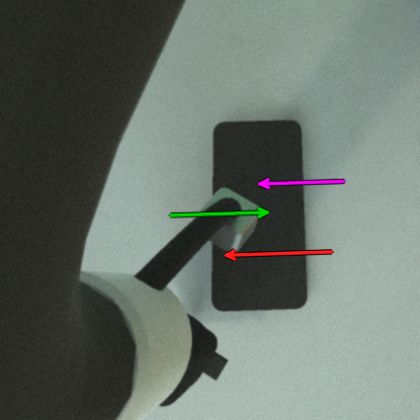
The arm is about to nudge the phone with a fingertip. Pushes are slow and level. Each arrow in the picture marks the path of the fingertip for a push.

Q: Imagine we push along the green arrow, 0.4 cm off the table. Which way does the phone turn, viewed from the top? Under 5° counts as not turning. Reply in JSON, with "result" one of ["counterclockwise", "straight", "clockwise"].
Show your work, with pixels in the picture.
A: The push goes from [170, 215] to [266, 212].
In the picture, it goes mostly right.
The center of mass is at [258, 212].
The push's line passes through the center of mass.
Pushing right, through the center of mass, slides it with almost no turn.
Answer: {"result": "straight"}
